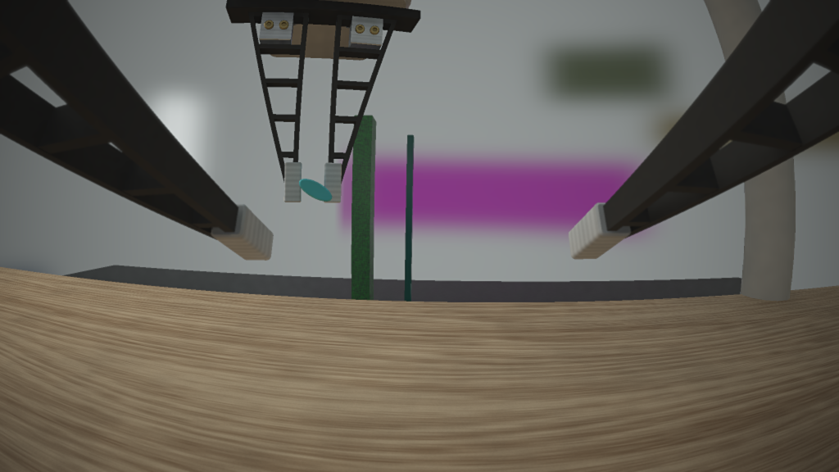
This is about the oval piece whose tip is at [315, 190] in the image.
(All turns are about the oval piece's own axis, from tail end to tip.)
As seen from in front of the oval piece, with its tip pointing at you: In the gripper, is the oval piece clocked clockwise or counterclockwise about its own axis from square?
clockwise
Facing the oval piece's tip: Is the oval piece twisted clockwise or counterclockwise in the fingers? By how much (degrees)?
clockwise, 28°
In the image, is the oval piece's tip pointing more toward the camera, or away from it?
toward
